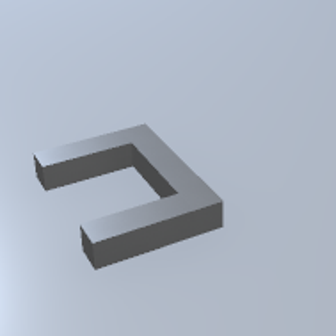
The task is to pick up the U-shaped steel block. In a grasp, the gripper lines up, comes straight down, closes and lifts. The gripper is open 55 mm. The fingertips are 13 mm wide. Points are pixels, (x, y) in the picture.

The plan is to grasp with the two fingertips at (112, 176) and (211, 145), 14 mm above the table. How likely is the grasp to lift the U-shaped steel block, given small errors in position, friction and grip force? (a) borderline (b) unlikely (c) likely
a
